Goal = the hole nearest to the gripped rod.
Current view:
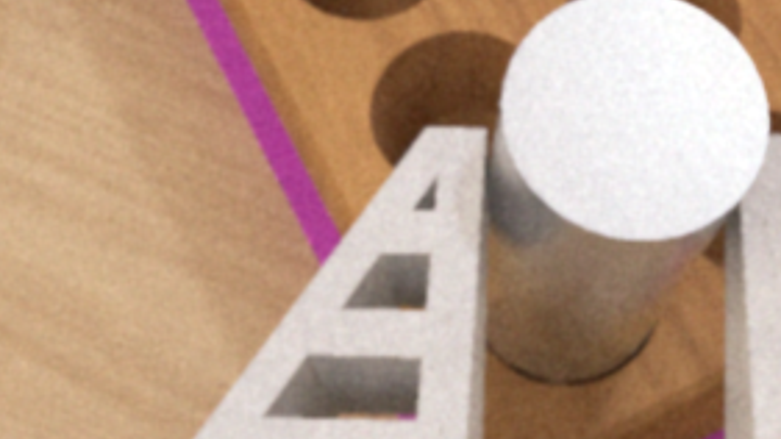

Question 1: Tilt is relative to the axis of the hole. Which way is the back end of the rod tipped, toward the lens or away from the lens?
Toward the lens
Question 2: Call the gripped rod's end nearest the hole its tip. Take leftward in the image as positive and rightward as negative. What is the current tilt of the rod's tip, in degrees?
6°
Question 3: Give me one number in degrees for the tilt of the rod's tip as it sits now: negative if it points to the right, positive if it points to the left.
+6°
